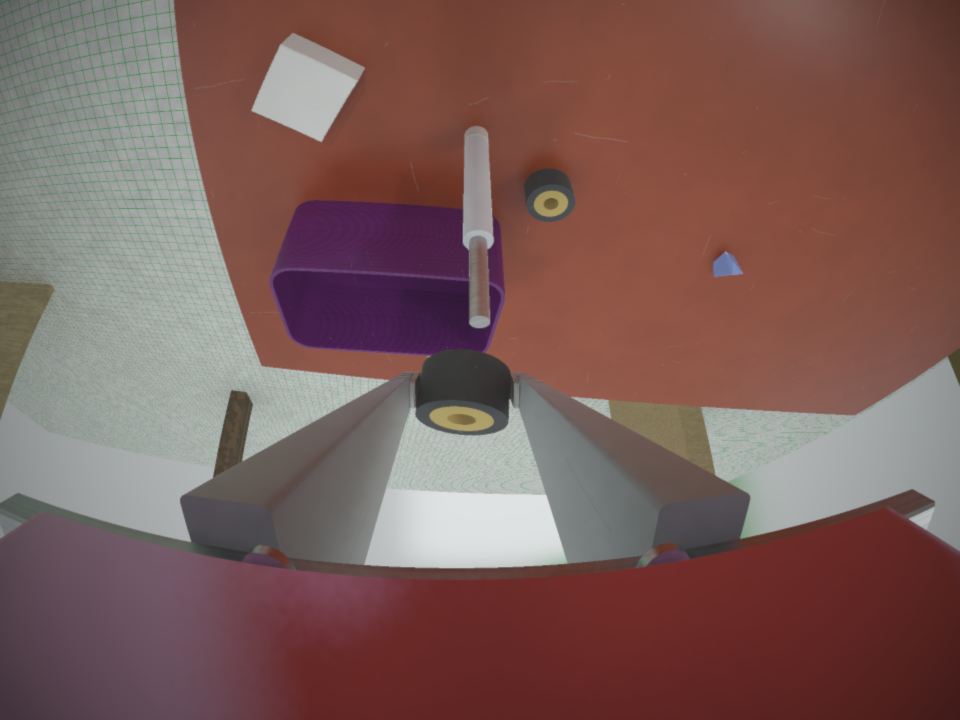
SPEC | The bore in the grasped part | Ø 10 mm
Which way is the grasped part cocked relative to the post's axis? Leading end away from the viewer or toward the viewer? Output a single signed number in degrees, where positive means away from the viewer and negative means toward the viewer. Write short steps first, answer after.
Leading end at (466, 371)
10 mm back along its center line: (463, 396)
If it were straight, that would be at (466, 396)
The difference has a component of 0.1 px away from the viewer
At about 1.23 px/mm, that's 0.1 / 1.23 = 0.1 mm
Its back end leans asin(0.1 / 10) = 1° that way, so its leading end points toward the viewer
Final answer: -1

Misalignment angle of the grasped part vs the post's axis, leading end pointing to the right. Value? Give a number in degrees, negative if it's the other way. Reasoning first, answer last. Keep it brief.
Leading end at (466, 371)
10 mm back along its center line: (463, 396)
If it were straight, that would be at (466, 396)
The difference has a component of 2.6 px to the left
At about 2.87 px/mm, that's 2.6 / 2.87 = 0.9 mm
Its back end leans asin(0.9 / 10) = 5° that way, so its leading end points to the right
Final answer: 5

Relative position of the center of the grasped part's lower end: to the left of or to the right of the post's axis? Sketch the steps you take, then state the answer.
Leading end at (466, 371), post at (479, 322)
Gap along the axis ≈ 21.9 mm
Pushed straight on, it lands at (466, 321)
Its miss has a component of 13.3 px to the left
Scale that way ≈ 2.59 px/mm
Offset = 13.3 / 2.59 = 5.1 mm
Final answer: Left
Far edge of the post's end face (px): (479, 327)
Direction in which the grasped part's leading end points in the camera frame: [0.07, -0.87, 0.49]
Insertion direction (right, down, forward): [-0.02, -0.86, 0.50]
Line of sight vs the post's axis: 55 degrees
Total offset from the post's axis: 5.2 mm
